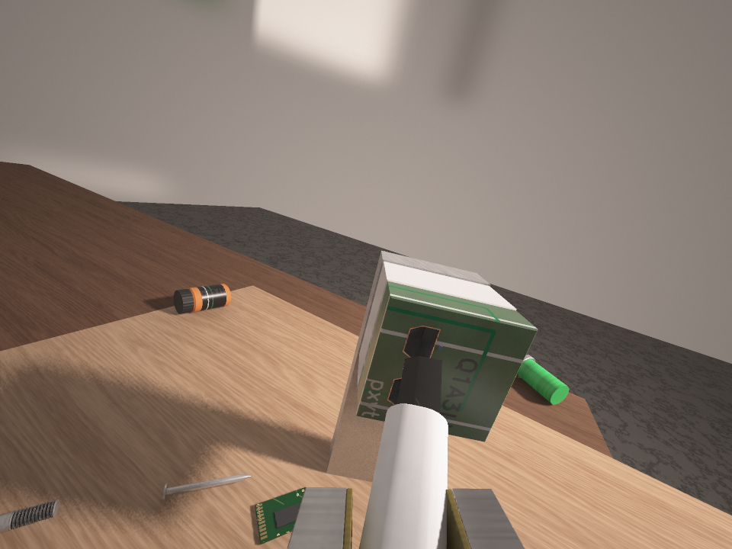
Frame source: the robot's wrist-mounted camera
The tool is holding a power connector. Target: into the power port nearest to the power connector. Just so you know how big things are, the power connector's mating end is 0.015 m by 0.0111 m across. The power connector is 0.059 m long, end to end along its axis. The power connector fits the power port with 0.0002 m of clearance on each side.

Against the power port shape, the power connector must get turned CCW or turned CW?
CW
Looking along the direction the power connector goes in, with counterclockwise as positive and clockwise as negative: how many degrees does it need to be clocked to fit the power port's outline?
-12°
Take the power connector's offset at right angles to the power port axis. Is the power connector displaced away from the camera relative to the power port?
No
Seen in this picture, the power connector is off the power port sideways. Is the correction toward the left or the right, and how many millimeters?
Toward the right, 2.6 mm
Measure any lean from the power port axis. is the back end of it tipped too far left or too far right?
left
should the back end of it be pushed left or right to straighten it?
right
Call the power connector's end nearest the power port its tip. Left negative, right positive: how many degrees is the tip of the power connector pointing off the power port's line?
17°
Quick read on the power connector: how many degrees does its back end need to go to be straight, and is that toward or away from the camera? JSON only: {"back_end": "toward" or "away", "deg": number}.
{"back_end": "toward", "deg": 10}
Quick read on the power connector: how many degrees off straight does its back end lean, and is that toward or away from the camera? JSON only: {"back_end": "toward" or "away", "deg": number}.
{"back_end": "away", "deg": 10}
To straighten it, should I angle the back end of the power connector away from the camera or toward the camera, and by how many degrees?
Toward the camera, 10 degrees
